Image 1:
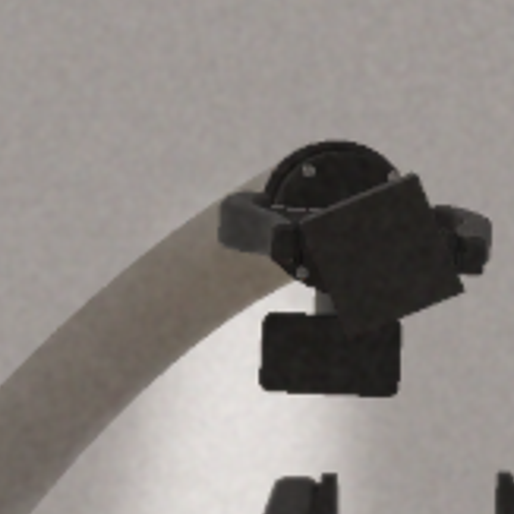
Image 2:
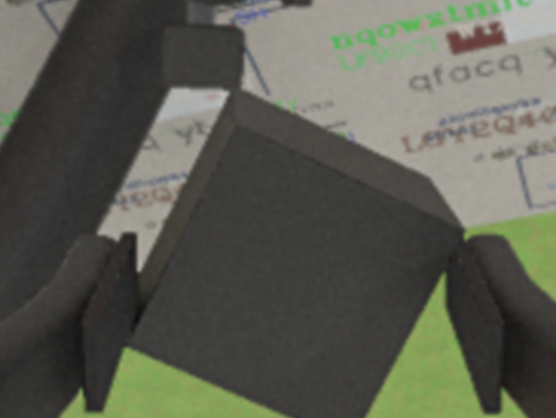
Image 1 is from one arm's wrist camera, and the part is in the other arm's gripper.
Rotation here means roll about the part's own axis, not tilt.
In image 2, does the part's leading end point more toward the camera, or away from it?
away

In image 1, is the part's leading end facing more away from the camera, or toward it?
toward

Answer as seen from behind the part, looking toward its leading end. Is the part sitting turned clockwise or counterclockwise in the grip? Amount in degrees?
clockwise, 27°

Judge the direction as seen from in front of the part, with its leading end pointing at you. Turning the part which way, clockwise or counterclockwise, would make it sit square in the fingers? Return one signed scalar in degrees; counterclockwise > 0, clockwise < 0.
-27

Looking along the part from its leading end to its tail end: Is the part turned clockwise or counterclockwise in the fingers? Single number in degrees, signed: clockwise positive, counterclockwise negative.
-27

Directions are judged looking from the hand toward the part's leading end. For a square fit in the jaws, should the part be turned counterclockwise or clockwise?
counterclockwise
